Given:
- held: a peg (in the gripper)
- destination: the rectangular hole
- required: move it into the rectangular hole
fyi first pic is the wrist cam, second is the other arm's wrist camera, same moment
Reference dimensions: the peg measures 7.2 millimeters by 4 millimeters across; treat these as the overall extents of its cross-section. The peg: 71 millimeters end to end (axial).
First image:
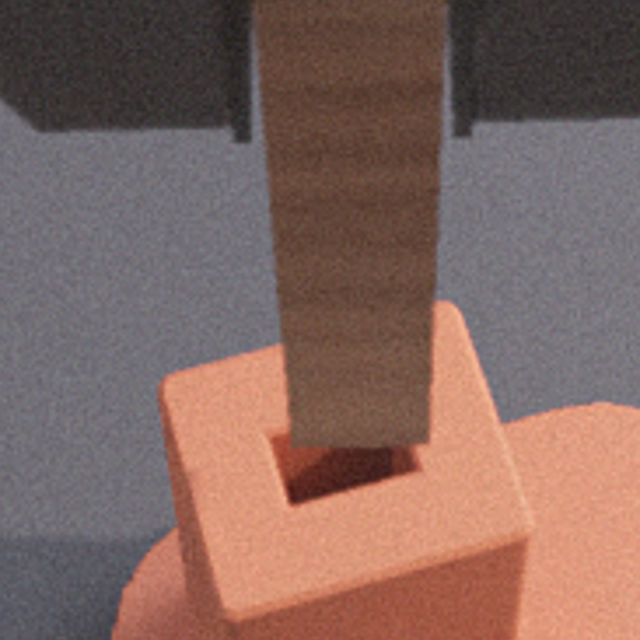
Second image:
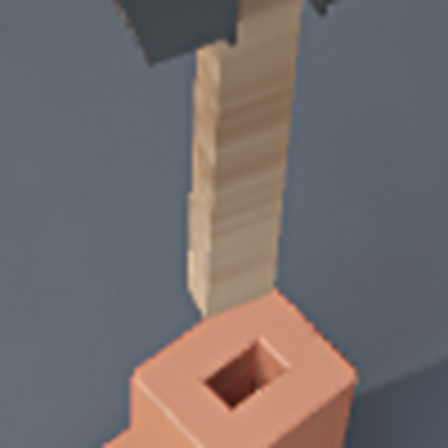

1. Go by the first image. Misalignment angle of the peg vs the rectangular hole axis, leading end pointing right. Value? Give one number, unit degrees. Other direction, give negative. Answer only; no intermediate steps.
+1
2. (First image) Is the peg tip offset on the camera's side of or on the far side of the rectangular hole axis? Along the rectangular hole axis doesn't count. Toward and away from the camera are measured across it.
Camera's side
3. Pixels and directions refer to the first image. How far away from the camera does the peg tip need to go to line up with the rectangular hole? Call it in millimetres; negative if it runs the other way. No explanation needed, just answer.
+3
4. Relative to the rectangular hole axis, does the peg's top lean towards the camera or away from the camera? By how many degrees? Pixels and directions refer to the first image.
Towards, 3 deg
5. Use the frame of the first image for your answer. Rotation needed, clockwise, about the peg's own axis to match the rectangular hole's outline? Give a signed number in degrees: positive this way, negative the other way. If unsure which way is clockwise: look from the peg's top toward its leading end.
-15
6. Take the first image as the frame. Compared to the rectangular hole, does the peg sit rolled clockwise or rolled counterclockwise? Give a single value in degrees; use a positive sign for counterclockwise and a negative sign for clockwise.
-15
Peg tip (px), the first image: [359, 409]
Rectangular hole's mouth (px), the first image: [342, 452]
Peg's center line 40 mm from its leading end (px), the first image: [349, 19]
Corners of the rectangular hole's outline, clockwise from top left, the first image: [267, 435], [393, 400], [416, 469], [288, 505]
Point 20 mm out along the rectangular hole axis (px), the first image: [339, 289]
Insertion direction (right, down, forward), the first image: [0.02, 0.58, 0.81]
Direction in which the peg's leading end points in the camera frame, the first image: [0.03, 0.55, 0.84]
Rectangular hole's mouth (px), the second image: [245, 373]
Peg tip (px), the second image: [230, 290]
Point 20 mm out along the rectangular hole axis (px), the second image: [257, 272]
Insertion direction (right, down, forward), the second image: [-0.05, 0.51, 0.86]
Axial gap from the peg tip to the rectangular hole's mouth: 12 mm
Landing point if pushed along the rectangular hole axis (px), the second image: [224, 352]
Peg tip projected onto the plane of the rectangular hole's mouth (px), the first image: [359, 503]
